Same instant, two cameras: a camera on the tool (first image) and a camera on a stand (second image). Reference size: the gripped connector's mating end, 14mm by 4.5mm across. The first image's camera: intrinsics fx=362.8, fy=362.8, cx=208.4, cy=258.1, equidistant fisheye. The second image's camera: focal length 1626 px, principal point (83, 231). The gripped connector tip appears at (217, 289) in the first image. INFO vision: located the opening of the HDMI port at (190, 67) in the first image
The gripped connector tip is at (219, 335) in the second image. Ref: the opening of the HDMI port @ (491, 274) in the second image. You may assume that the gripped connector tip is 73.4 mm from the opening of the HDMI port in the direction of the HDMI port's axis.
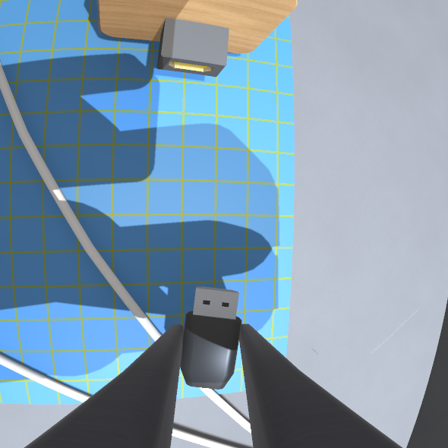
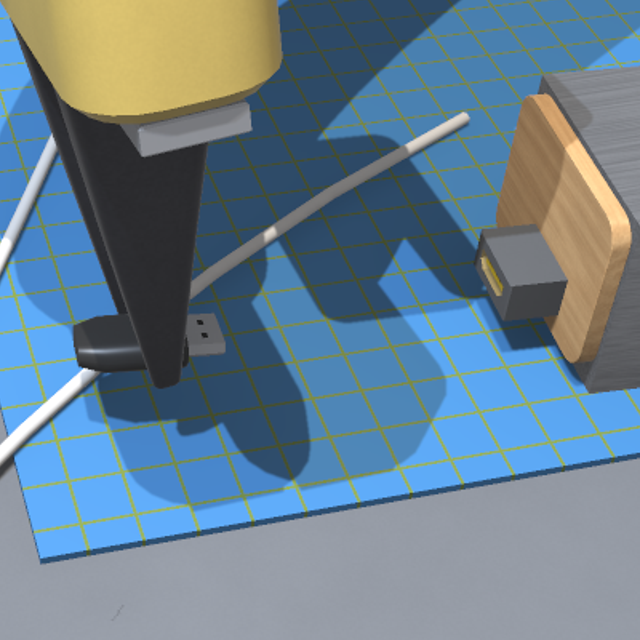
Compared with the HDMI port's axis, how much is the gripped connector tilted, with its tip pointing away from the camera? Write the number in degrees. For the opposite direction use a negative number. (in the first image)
1
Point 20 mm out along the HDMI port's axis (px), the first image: (185, 122)
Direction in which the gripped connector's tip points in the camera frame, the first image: [0.12, -0.99, -0.11]
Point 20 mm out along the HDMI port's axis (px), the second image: (415, 283)
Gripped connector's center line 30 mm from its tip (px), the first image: (206, 373)

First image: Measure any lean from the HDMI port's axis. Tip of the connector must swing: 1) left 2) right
1

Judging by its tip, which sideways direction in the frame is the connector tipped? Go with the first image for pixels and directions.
Right
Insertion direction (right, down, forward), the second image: [0.99, -0.10, 0.13]

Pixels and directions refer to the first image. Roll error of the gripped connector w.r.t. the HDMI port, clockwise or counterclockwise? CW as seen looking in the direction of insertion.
Counterclockwise

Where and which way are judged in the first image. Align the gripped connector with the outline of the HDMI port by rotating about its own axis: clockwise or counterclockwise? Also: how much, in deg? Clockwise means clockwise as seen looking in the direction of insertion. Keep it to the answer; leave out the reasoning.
Clockwise, 14°
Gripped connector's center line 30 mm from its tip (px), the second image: (94, 344)
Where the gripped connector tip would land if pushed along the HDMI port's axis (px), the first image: (233, 70)
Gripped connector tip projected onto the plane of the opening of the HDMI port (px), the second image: (513, 303)

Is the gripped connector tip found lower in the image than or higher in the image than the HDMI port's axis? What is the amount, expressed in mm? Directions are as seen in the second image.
Lower, 7.7 mm

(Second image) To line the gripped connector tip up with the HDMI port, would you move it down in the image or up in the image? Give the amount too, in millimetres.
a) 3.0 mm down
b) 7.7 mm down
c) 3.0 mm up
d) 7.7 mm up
d

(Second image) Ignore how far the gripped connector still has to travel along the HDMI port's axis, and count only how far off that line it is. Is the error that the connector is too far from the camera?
No

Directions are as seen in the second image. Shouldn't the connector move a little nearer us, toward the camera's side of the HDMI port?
No
